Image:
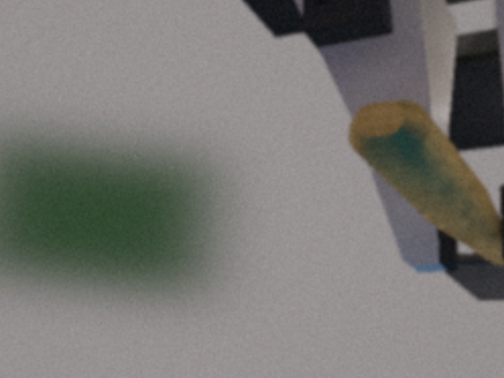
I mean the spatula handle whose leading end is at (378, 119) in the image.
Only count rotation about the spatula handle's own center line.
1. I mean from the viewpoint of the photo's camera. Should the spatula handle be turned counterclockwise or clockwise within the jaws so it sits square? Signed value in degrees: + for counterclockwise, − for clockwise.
3
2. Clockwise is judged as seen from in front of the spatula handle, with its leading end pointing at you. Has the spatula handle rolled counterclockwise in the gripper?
No
